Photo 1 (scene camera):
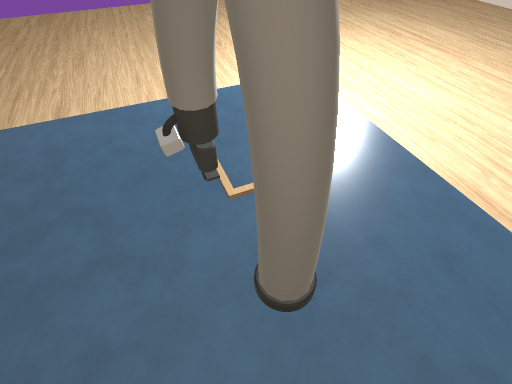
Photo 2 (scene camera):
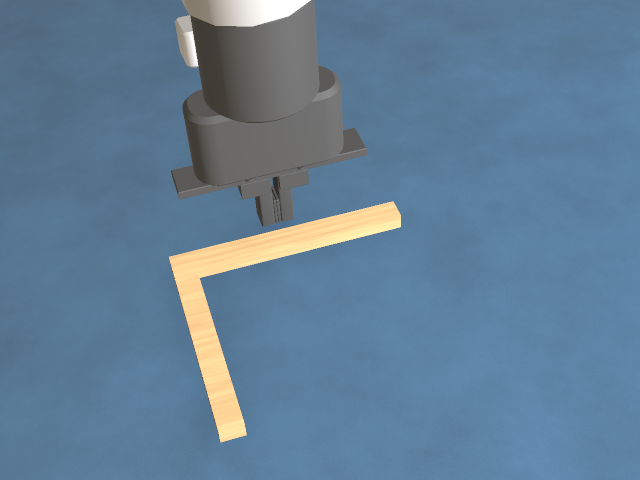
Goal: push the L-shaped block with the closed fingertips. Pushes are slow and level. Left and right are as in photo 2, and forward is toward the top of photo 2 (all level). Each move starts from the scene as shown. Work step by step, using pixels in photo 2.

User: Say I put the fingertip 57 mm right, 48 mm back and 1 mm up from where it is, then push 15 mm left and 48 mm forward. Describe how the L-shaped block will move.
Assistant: Center of mass: (252, 287)
Path: (363, 262) to (338, 212)
Looking along the push, its line passes 72 mm right of the center of mass.
Pushing on the right turns it counterclockwise.
Answer: It slides, and turns counterclockwise by about 15° (seen from above).

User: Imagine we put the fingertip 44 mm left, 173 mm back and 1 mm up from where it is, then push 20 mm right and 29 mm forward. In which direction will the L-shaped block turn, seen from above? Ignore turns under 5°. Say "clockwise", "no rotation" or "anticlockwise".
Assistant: Center of mass: (252, 287)
Path: (185, 430) to (225, 386)
Looking along the push, its line passes 33 mm right of the center of mass.
Pushing on the right turns it counterclockwise.
Answer: anticlockwise
